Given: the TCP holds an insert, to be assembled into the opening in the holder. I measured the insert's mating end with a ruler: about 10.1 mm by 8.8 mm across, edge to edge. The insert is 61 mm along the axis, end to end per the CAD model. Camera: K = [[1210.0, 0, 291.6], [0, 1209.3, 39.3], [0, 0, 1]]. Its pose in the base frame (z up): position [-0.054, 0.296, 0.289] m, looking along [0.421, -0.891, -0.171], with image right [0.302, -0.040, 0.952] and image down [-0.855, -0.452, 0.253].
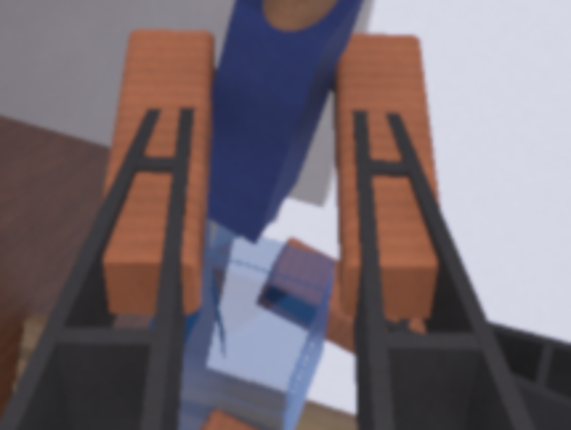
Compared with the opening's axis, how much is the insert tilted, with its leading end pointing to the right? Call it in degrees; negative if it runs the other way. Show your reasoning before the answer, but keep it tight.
Leading end at (232, 219)
30 mm back along its center line: (280, 67)
If it were straight, that would be at (238, 50)
The difference has a component of 42.6 px to the right
At about 8.86 px/mm, that's 42.6 / 8.86 = 4.8 mm
Its tail end leans asin(4.8 / 30) = 9° that way, so its leading end points to the left
Answer: -9
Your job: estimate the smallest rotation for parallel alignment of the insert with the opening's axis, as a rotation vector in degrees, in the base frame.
[-9, 4, -1]
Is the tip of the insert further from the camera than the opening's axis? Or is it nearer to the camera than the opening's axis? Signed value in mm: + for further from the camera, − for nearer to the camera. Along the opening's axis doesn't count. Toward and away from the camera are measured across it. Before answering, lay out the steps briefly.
Leading end at (232, 219), opening at (243, 297)
Gap along the axis ≈ 21.9 mm
Pushed straight in, it lands at (228, 317)
Its miss has a component of 20.4 px nearer to the camera
Scale that way ≈ 5.84 px/mm
Offset = 20.4 / 5.84 = 3.5 mm
Answer: -3.5
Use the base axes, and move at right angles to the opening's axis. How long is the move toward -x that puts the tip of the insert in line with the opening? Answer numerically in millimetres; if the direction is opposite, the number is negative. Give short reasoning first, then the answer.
Move to the right ≈ 1.9 mm, along [0.28, -0.09, 0.95]
Move further from the camera ≈ 3.5 mm, along [0.89, -0.36, -0.30]
x: 1.9 × 0.28 + 3.5 × 0.89 = 3.6 mm
Answer: -3.6
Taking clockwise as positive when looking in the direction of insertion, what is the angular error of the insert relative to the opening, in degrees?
8°
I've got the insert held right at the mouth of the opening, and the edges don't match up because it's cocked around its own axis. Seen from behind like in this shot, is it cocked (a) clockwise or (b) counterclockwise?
a
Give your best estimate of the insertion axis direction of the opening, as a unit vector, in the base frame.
[-0.37, -0.93, 0.02]
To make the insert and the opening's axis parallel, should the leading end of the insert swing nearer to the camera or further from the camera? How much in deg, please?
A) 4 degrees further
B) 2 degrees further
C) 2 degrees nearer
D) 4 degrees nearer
D
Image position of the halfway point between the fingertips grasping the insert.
(274, 58)
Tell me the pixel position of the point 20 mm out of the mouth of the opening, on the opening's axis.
(247, 208)
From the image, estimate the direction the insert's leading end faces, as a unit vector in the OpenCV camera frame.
[-0.21, 0.68, 0.70]
